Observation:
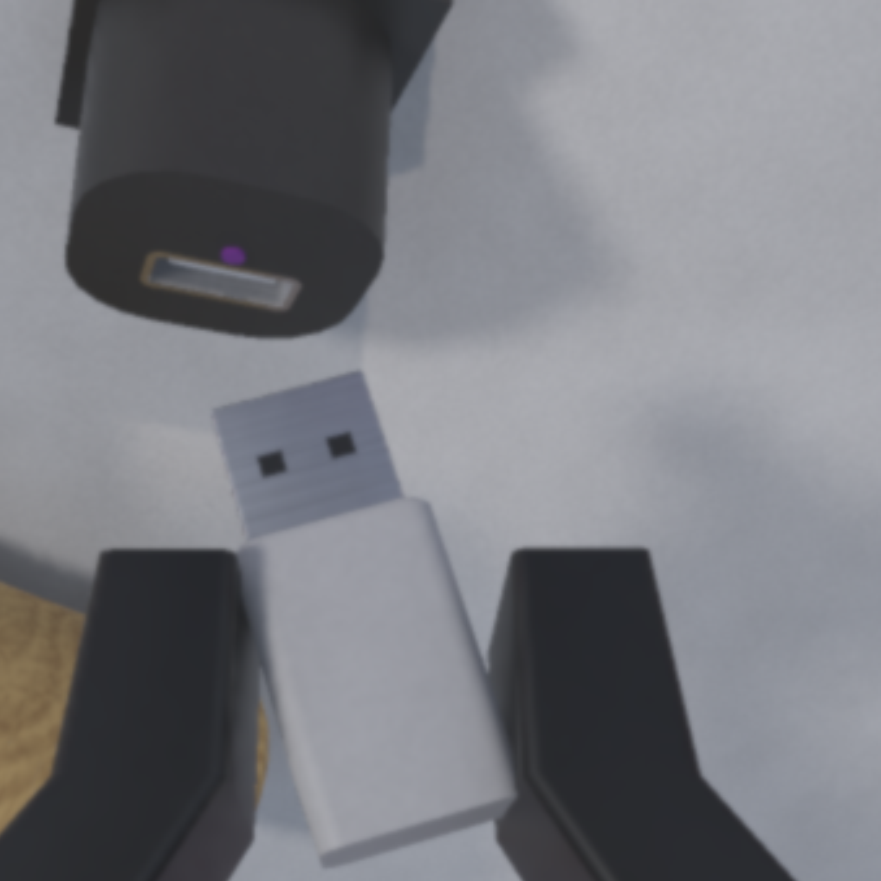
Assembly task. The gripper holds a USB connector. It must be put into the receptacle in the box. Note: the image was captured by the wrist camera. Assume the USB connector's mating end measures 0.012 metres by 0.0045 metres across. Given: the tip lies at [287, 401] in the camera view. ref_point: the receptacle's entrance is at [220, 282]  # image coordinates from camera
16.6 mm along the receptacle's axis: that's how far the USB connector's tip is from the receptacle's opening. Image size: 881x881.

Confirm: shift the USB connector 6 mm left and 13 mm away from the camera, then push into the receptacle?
No. Tilt the USB connector's tail end 19° left and 5° away from the camera, pivoting on its tip. Roll it 18° clockwise, as seen from its tail end. Then make that move, and push it straight in.
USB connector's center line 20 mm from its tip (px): [361, 642]
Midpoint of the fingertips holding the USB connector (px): [373, 607]
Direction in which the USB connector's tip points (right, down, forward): [-0.28, -0.91, 0.30]
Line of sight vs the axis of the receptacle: 61°
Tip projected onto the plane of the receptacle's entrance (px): [300, 210]
